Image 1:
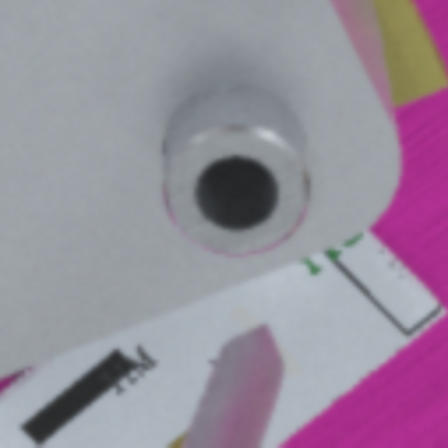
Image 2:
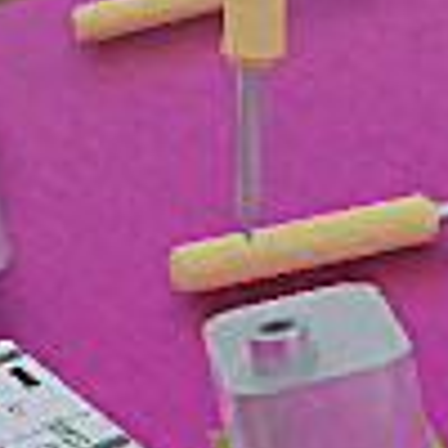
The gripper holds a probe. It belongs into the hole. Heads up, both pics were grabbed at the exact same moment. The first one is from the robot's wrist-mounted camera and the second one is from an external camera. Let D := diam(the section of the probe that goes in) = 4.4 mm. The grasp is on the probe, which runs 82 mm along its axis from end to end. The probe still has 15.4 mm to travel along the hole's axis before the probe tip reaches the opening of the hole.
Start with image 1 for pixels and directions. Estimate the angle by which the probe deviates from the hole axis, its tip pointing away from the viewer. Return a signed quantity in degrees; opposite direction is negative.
11

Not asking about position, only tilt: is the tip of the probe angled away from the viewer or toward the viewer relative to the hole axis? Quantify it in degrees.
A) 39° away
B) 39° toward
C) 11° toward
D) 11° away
D

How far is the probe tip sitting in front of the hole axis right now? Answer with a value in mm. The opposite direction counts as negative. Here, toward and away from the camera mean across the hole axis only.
-1.2

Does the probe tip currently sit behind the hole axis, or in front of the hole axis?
behind

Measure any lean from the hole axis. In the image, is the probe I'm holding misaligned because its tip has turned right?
Yes

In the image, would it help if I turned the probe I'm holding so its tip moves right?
No
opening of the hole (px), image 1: (236, 193)
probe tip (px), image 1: (264, 328)
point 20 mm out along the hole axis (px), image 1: (243, 351)
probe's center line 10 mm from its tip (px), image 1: (242, 389)
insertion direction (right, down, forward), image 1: [0.07, -0.29, 0.96]
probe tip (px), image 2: (248, 241)
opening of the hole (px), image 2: (277, 326)
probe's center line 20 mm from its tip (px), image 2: (251, 117)
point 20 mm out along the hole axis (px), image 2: (252, 210)
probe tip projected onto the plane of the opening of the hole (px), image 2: (268, 330)
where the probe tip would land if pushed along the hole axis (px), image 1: (258, 208)

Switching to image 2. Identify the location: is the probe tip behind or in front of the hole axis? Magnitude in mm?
1.0 mm in front
